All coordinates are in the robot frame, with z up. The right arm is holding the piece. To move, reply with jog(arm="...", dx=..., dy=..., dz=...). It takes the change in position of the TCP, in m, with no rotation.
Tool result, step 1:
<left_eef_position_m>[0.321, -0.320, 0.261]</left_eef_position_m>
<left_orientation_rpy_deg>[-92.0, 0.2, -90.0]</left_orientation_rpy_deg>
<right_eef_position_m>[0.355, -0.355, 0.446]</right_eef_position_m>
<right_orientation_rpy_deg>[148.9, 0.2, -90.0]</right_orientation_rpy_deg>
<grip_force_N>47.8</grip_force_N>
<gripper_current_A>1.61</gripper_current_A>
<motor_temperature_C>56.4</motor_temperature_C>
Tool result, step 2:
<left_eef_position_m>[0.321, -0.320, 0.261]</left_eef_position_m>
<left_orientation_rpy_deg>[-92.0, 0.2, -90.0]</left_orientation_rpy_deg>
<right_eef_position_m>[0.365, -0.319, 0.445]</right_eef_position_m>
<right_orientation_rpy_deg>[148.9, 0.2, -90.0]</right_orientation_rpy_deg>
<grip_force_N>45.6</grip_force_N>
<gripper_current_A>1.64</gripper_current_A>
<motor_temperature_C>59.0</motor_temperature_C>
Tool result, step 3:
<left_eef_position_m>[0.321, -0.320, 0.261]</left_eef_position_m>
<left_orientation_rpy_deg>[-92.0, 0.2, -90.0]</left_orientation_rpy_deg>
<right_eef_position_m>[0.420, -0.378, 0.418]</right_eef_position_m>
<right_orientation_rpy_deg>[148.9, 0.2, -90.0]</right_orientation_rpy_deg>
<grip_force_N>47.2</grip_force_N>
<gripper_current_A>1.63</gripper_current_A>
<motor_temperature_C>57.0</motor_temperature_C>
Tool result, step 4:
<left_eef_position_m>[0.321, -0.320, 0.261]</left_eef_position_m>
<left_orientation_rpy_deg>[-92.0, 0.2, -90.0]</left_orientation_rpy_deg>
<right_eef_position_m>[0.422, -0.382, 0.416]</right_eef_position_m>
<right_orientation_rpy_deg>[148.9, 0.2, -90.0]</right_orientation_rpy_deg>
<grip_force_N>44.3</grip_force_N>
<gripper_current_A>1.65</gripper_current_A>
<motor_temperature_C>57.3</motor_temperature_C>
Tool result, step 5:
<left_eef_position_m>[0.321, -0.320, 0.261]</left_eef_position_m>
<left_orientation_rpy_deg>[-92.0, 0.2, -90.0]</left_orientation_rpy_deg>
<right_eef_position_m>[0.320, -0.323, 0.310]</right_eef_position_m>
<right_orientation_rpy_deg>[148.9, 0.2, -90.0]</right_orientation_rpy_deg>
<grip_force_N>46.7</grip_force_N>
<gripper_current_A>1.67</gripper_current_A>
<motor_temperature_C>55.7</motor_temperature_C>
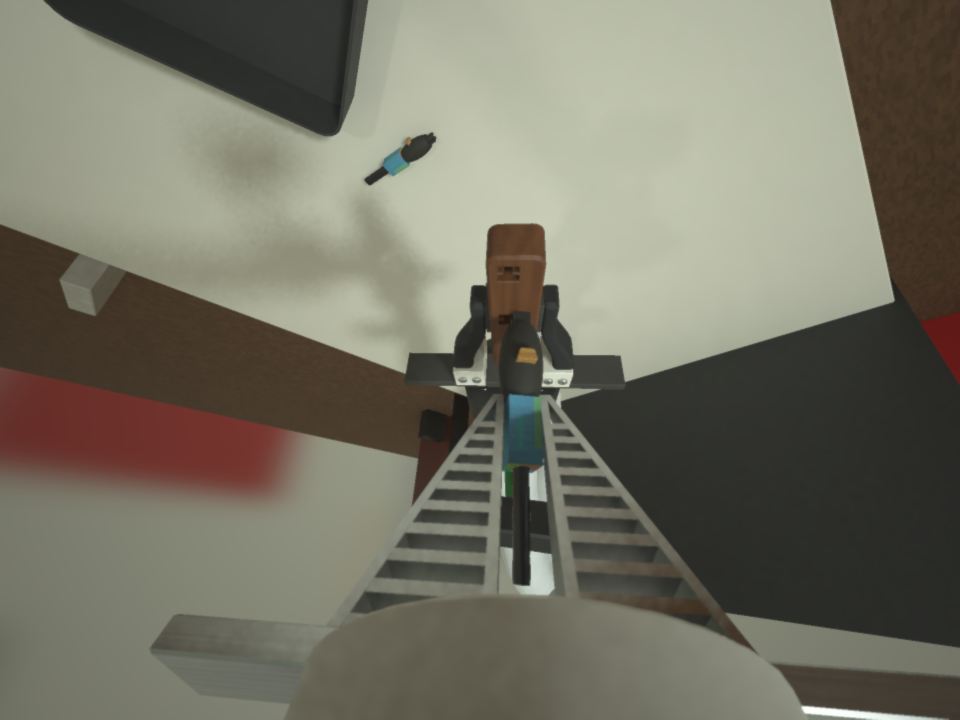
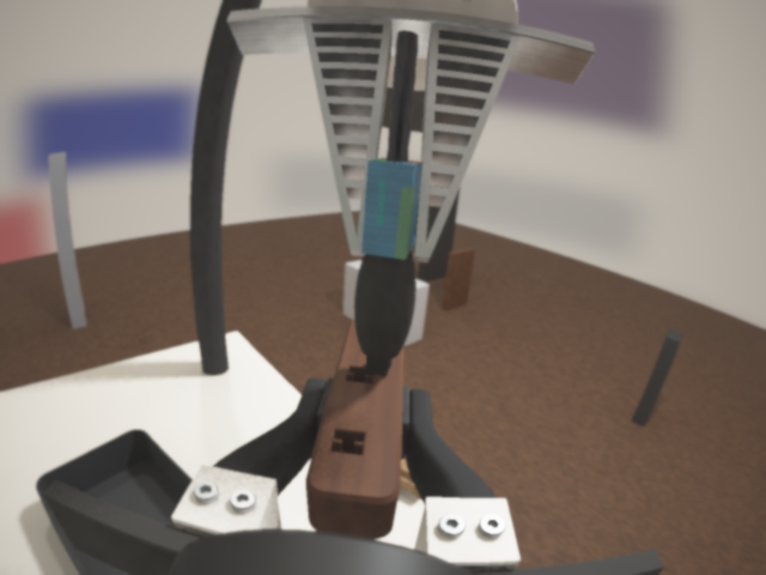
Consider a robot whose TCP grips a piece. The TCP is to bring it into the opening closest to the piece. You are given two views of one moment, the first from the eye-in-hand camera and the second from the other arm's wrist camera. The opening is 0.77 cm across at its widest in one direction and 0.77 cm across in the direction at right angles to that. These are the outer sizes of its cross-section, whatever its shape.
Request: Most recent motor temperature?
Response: 55.7 C

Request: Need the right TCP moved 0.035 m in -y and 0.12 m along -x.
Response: jog(arm="right", dx=-0.120, dy=-0.035, dz=0.000)

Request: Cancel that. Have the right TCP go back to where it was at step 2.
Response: jog(arm="right", dx=0.045, dy=0.004, dz=0.135)
